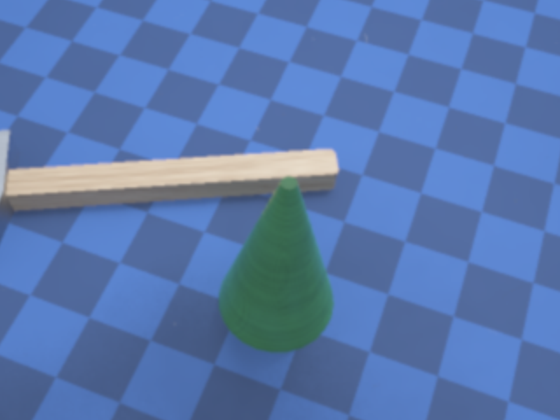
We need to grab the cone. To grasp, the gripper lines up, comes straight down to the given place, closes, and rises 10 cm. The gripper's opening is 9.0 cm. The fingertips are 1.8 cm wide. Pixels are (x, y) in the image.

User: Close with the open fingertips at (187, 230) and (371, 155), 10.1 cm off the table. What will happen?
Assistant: It's held firmly, and lifts cleanly.
